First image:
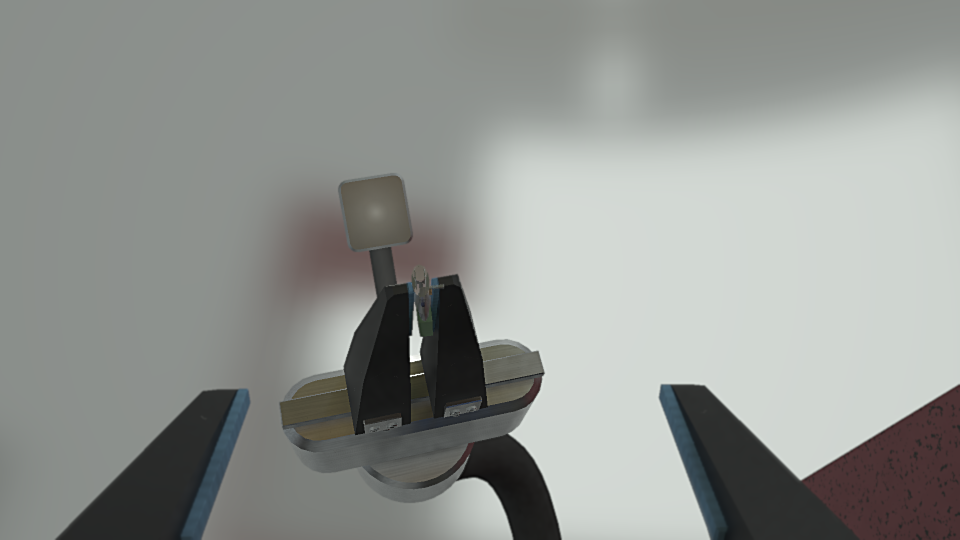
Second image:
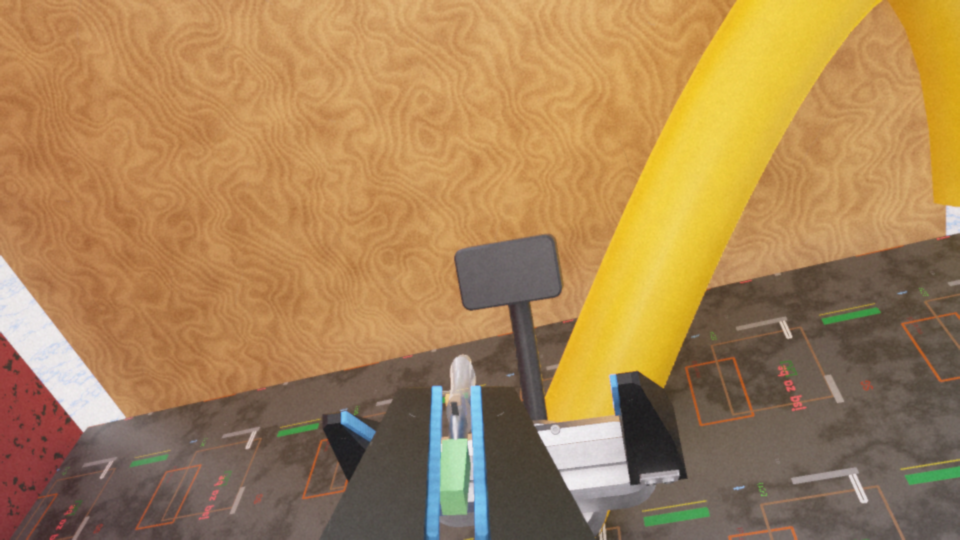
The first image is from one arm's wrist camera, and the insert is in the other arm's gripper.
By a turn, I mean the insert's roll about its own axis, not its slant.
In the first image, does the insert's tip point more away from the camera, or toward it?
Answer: Toward
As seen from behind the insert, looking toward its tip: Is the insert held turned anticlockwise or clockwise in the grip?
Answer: Anticlockwise
